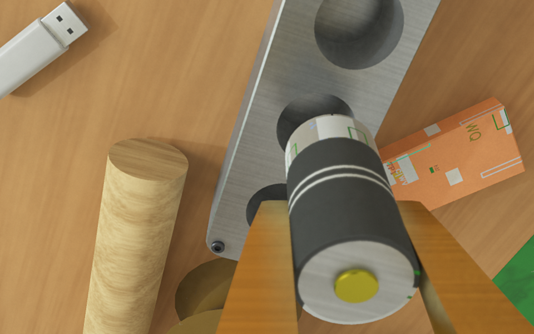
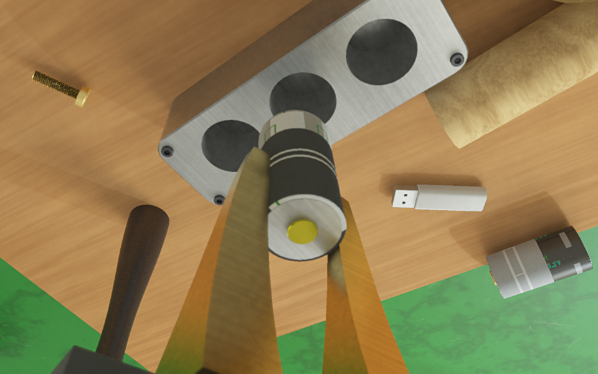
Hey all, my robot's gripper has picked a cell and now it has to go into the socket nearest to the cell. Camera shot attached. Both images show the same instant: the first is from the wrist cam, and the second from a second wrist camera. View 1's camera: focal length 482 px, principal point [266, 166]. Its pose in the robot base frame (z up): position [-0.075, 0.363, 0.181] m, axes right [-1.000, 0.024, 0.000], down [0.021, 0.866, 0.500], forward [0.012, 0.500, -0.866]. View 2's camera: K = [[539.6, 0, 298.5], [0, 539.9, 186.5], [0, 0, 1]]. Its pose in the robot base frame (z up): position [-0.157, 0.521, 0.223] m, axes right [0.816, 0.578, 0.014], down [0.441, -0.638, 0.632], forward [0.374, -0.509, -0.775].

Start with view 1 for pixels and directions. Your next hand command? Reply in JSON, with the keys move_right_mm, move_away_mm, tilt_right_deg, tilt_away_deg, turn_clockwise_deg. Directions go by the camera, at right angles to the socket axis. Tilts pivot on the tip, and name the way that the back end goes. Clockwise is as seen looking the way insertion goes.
{"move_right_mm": -2.6, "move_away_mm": 3.3, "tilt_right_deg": 1, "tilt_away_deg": -3, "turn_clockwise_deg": 0}
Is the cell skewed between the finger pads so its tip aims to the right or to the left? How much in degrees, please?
0°
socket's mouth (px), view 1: [316, 130]
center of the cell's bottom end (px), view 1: [330, 153]
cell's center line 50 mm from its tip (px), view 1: [355, 284]
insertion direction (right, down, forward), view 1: [0.00, -0.50, 0.87]
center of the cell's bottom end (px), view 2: [294, 140]
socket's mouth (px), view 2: [302, 102]
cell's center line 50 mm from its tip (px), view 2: [302, 230]
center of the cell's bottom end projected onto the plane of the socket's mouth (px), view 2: [293, 107]
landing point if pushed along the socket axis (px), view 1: [322, 119]
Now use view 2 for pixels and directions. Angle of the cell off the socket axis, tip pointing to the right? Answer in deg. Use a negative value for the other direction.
-2
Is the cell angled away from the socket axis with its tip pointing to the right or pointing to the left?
left
